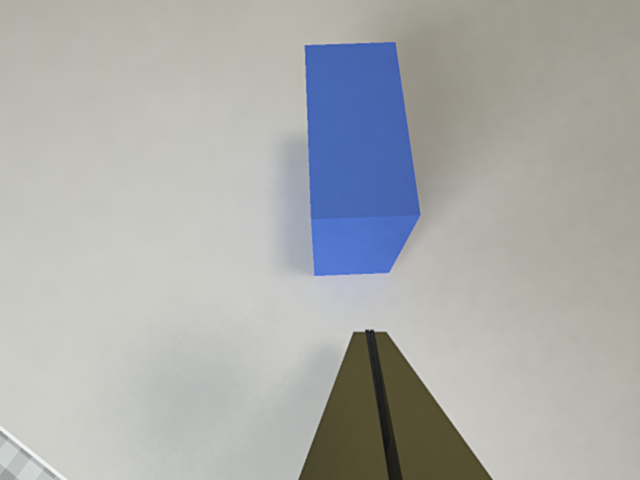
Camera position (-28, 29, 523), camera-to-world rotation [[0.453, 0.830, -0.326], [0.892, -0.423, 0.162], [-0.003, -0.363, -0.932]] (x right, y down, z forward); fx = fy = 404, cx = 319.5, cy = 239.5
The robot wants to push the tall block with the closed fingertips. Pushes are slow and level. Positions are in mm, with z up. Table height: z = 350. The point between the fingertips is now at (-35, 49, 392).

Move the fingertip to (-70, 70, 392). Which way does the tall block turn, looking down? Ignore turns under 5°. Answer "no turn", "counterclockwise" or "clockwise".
no turn

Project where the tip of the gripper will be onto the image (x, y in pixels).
(371, 228)

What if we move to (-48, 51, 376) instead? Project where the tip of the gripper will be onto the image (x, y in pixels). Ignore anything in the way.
(352, 315)

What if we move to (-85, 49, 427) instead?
(293, 166)

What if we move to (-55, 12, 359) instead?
(252, 352)

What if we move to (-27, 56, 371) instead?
(391, 363)

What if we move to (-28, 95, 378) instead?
(484, 308)

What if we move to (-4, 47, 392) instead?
(416, 446)
